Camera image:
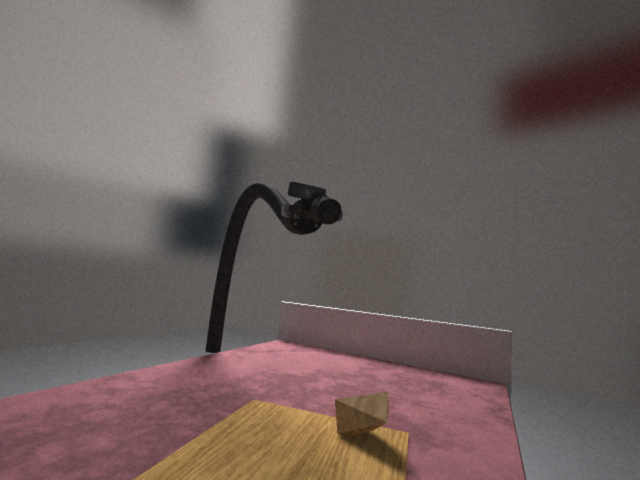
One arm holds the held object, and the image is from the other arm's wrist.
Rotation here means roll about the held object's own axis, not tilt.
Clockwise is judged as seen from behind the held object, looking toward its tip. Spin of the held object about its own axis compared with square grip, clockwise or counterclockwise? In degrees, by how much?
31.1° counterclockwise
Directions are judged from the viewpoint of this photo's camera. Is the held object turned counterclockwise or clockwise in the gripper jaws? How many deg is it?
31.1° clockwise
